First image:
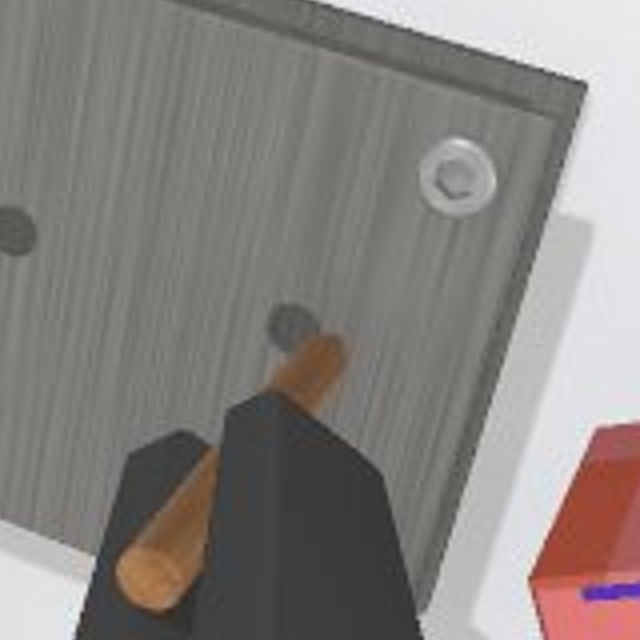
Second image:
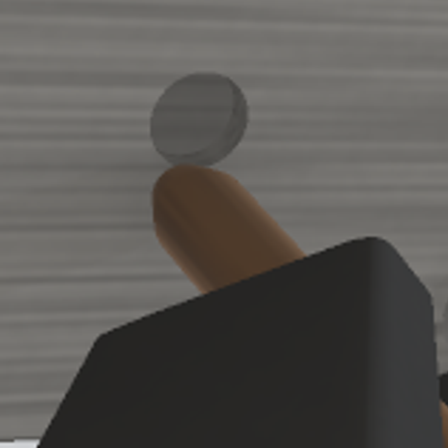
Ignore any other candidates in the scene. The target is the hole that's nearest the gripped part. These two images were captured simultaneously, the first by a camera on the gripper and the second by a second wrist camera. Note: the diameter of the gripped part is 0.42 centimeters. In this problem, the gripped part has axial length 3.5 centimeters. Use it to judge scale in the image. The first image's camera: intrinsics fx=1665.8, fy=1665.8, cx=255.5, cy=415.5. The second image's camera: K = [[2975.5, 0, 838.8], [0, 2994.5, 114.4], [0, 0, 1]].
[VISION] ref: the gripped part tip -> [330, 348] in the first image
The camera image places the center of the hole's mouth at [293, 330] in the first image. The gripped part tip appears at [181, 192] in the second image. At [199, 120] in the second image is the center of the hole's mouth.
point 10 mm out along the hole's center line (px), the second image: [288, 207]
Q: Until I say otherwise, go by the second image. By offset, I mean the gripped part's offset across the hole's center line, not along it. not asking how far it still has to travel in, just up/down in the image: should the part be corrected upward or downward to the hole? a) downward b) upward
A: b
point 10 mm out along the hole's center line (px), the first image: [246, 379]
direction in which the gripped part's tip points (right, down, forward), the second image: [-0.51, -0.36, 0.78]
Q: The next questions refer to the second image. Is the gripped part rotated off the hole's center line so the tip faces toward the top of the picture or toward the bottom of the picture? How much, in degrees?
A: 0.9 degrees up
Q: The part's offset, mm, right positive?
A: -1.1 mm
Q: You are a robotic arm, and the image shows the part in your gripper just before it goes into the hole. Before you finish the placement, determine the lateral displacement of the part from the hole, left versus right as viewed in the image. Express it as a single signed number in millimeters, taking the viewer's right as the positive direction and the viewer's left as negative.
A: -1.1 mm
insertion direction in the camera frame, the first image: [0.35, -0.40, 0.85]
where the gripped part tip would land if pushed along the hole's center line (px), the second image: [180, 191]
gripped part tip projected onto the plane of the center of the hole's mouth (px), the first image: [330, 348]
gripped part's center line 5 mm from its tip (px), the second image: [222, 238]
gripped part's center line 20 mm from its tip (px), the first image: [239, 464]
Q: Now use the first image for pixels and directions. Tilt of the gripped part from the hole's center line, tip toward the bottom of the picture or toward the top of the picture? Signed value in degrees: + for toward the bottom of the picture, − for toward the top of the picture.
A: -1.0
